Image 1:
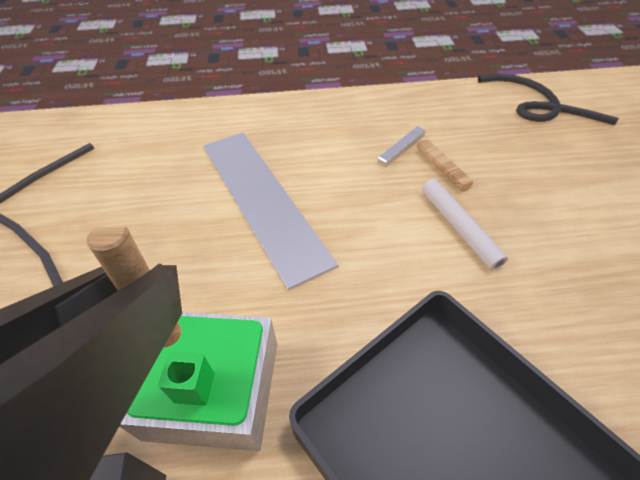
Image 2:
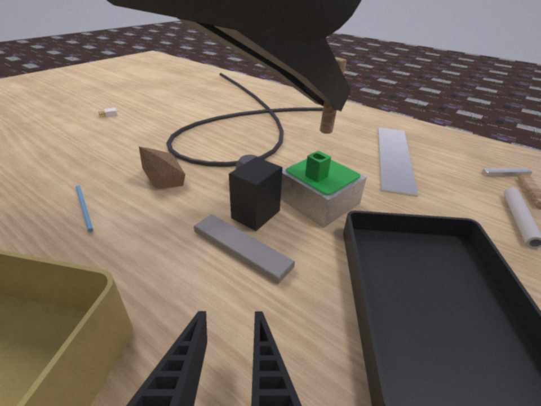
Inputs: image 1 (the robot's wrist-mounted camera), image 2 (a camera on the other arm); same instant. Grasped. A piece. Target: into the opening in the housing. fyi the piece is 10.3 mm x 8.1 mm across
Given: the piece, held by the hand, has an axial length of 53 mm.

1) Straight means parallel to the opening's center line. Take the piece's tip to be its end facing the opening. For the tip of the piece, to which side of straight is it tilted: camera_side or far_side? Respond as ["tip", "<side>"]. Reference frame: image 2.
["tip", "camera_side"]
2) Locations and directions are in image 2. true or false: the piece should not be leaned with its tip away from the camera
false
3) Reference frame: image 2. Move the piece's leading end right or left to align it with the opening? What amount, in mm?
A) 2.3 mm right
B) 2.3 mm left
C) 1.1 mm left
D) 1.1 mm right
B
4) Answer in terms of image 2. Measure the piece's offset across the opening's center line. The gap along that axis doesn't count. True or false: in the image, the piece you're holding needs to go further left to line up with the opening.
True
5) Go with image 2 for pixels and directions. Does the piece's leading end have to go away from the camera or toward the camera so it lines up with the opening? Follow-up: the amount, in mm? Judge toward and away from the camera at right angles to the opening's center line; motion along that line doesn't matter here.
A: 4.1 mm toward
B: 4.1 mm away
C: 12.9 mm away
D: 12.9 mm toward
A
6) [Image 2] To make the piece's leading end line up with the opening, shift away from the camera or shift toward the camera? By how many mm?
toward, 4.1 mm
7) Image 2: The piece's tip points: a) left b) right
a
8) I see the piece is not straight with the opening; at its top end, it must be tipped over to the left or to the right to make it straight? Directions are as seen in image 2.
It must be tipped to the left.
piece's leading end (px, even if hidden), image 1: (167, 335)
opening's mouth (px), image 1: (181, 369)
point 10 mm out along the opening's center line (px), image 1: (173, 359)
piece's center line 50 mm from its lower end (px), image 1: (110, 241)
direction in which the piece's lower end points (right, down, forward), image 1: [0.01, 0.66, 0.75]
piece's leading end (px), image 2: (325, 131)
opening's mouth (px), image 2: (319, 156)
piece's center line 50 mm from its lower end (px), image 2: (338, 63)
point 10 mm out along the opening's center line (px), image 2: (320, 145)
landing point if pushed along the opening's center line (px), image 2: (322, 154)
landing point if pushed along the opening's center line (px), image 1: (183, 358)
